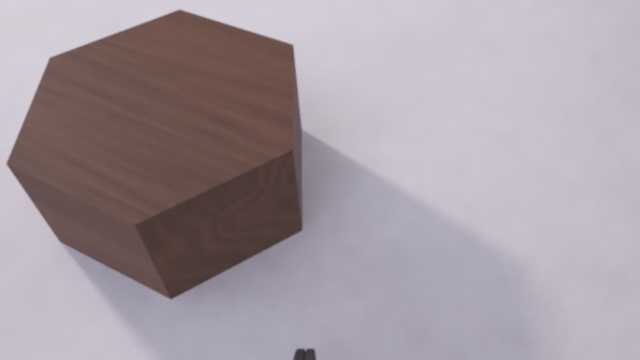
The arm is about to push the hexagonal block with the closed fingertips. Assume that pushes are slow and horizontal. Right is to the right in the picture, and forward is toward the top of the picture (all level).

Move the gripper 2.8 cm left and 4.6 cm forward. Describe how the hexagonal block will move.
It slides along with almost no turn.
